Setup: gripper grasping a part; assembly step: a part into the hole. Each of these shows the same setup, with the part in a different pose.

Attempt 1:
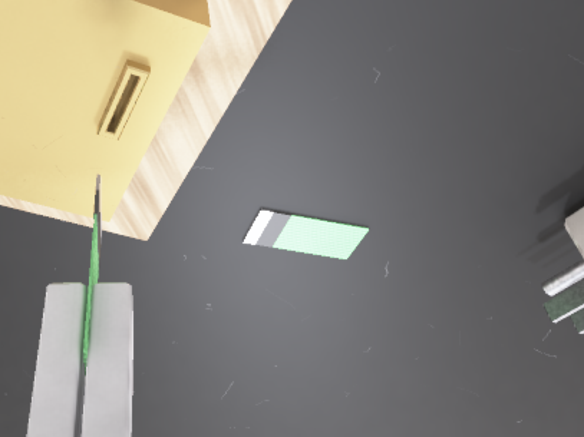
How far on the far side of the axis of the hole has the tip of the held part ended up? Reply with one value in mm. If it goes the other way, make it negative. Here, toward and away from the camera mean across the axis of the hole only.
2.8

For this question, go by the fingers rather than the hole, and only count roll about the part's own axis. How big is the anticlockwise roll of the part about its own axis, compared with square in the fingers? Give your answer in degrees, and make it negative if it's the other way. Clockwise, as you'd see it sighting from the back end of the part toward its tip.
-3

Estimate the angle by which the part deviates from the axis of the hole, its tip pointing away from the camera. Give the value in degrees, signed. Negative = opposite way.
1

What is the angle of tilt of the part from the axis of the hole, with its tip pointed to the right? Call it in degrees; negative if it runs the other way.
0
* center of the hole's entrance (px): (122, 105)
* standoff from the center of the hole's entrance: 27.0 mm

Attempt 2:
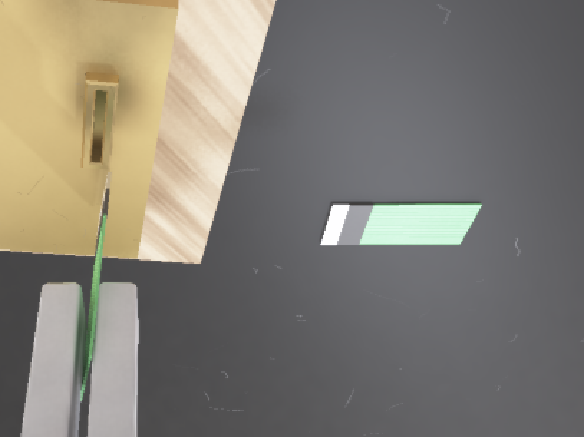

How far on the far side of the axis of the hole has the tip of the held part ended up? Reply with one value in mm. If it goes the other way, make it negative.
18.1

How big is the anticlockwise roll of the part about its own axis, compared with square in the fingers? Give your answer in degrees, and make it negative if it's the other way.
-10

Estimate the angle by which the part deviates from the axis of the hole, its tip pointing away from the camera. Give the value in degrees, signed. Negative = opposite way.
0

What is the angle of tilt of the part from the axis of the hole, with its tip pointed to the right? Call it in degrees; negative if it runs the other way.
2
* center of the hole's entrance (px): (98, 129)
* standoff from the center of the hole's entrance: 0.2 mm

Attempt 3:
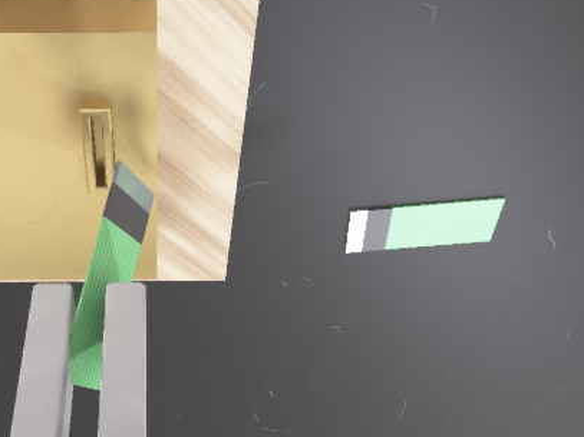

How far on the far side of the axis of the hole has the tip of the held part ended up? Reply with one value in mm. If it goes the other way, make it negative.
2.4

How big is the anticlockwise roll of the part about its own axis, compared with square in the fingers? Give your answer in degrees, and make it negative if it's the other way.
21

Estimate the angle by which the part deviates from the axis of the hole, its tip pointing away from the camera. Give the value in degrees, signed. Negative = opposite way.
-28

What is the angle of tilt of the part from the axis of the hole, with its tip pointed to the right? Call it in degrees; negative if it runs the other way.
12
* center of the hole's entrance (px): (98, 155)
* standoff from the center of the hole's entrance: 3.0 mm

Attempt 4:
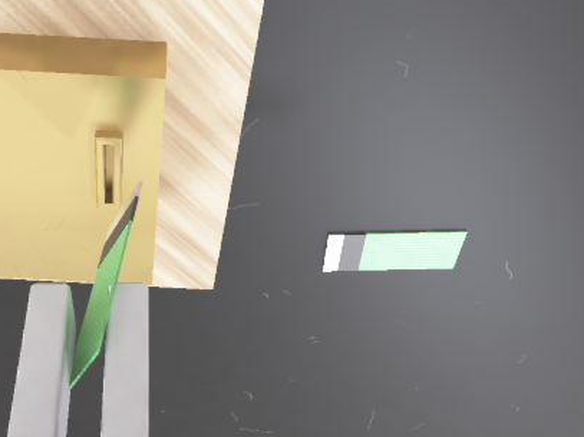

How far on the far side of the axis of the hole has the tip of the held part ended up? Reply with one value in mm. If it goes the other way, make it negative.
-2.6

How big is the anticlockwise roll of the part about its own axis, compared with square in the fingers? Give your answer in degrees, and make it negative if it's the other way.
-24

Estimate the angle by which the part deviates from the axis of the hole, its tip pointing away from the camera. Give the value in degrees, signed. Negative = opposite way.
1

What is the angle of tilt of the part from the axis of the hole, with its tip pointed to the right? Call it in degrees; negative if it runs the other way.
7
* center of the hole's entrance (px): (108, 176)
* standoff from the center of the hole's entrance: 10.3 mm
